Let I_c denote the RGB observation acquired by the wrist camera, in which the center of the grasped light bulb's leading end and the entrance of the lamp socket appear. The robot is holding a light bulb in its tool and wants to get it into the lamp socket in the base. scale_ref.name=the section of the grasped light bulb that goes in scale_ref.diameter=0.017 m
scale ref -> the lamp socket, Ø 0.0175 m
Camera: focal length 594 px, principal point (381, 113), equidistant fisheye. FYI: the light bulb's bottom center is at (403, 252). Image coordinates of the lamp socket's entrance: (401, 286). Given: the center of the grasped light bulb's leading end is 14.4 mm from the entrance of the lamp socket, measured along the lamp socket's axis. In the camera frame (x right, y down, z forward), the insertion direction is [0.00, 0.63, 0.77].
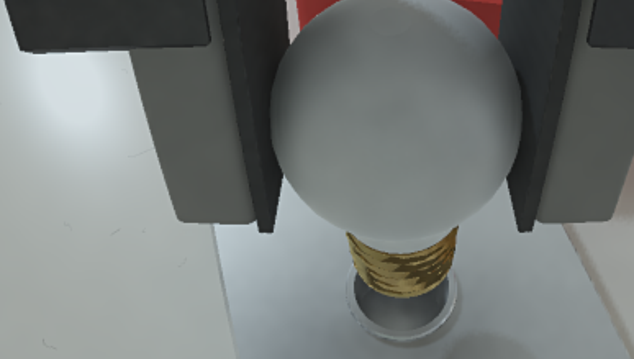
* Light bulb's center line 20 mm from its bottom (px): (399, 186)
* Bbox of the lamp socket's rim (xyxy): [354, 244, 449, 330]
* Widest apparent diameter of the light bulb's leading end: 94 px
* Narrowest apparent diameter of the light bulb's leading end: 84 px
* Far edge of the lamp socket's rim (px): (404, 244)
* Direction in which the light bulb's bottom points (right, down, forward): [0.05, 0.63, 0.77]
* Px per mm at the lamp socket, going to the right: 5.5
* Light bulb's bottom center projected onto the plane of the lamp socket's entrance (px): (400, 286)
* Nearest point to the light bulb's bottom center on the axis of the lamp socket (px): (404, 252)
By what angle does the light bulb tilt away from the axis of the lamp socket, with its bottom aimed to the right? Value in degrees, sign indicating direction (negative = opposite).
3
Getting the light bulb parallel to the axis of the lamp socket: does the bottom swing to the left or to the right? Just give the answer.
Left
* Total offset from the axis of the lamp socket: 0.0 cm
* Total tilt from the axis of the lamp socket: 3°
